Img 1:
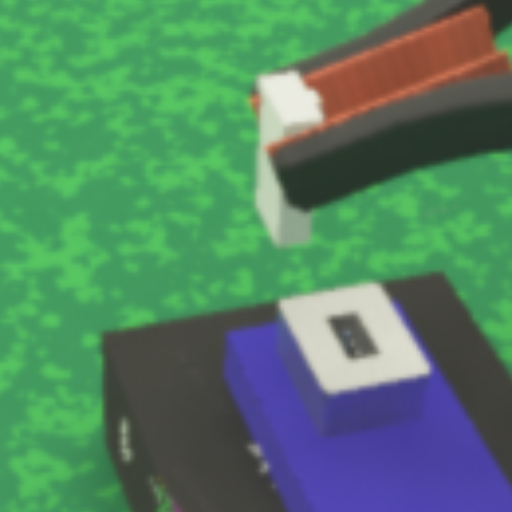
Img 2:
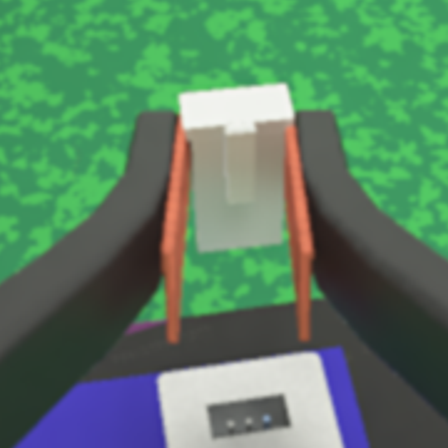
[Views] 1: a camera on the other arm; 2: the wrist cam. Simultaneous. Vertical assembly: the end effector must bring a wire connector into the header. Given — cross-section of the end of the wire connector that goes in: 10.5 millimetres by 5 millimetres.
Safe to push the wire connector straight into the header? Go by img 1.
No. Shift the wire connector 12.0 mm right and 4.0 mm to the far side. Then guide it straight in.

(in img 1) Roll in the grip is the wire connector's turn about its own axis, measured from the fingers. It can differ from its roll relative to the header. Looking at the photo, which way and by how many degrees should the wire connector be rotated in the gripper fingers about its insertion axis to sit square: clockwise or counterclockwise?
clockwise, 7°
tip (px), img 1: (282, 225)
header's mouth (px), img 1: (352, 335)
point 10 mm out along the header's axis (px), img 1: (357, 286)
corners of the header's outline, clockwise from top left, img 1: (324, 317), (356, 311), (381, 354), (348, 361)
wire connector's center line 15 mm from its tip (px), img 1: (287, 139)
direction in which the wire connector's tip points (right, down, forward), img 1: [-0.05, 0.74, 0.67]
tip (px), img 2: (237, 234)
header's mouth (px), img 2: (248, 415)
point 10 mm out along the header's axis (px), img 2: (247, 377)
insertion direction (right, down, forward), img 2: [-0.05, 0.66, 0.75]
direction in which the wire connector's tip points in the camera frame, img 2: [-0.05, 0.66, 0.75]
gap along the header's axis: 23.6 mm
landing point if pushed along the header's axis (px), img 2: (240, 340)
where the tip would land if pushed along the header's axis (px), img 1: (275, 346)

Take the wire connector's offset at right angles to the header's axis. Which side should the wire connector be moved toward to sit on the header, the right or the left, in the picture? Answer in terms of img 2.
right

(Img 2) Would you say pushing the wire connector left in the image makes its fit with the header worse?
Yes
